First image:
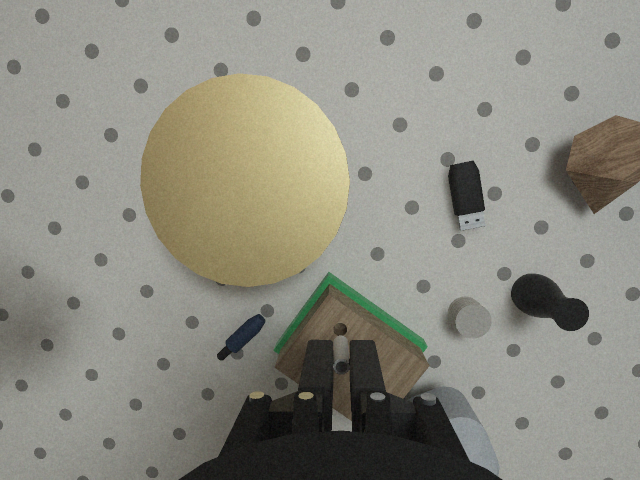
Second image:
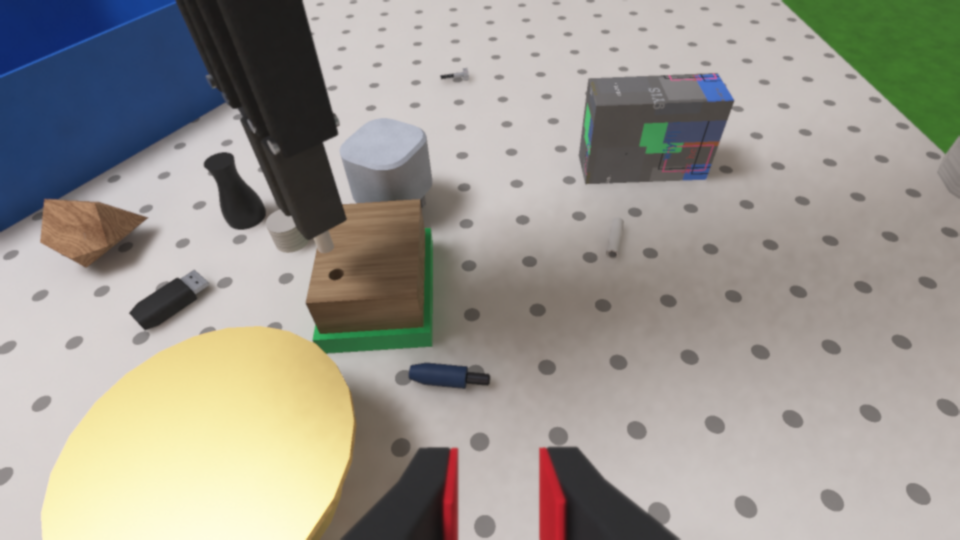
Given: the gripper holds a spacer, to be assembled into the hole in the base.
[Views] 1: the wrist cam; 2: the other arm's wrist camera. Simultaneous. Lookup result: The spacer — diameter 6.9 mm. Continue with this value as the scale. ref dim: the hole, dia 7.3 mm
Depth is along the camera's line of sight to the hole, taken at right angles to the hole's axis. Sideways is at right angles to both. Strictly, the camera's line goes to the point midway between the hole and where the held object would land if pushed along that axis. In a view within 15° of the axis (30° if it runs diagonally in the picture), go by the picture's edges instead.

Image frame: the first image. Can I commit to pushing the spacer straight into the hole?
Yes. It's lined up and straight, so slide it straight in.
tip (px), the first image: (340, 342)
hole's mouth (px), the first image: (340, 329)
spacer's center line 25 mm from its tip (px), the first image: (341, 365)
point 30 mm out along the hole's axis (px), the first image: (340, 352)
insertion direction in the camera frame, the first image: [0.04, -0.13, 0.99]
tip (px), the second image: (326, 247)
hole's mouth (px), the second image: (336, 274)
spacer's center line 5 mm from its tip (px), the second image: (323, 239)
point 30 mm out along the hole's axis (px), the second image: (318, 227)
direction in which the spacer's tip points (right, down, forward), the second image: [0.04, 0.66, 0.75]
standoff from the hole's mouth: 18.0 mm
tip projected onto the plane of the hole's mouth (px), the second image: (336, 274)
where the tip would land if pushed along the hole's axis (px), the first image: (340, 329)
